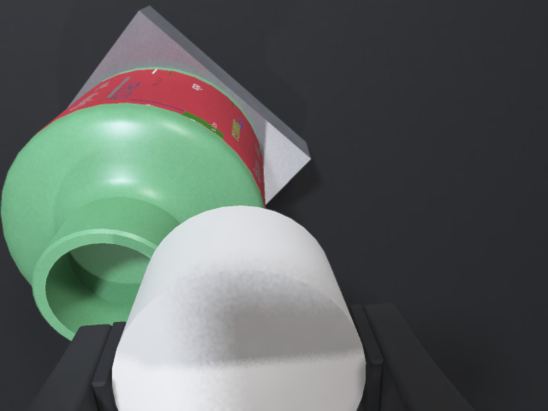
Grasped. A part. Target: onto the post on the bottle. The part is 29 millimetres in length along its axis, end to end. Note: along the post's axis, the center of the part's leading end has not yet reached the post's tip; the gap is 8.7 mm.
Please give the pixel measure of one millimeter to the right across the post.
4.3
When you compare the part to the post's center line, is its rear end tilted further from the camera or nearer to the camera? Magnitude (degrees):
7.5° nearer
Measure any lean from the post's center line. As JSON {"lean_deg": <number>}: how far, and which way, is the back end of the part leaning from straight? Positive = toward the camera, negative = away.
{"lean_deg": 7.5}
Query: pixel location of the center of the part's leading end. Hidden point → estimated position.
[239, 294]
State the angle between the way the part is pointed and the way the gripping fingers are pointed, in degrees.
4.1
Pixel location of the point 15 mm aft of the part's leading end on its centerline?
[240, 334]
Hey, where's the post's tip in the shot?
[110, 297]
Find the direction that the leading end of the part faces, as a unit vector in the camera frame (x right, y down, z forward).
[-0.07, -0.33, 0.94]
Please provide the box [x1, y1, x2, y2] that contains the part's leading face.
[143, 205, 332, 372]
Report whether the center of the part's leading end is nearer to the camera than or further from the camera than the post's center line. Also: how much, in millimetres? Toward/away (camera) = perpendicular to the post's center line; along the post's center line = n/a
14.8 mm nearer
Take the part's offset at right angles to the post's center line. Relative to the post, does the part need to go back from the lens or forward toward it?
Back from the lens, 14.8 mm.
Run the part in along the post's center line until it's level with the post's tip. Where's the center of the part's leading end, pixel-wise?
[240, 271]
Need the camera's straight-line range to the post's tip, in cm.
12.5 cm
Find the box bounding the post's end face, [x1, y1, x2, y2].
[34, 233, 185, 352]
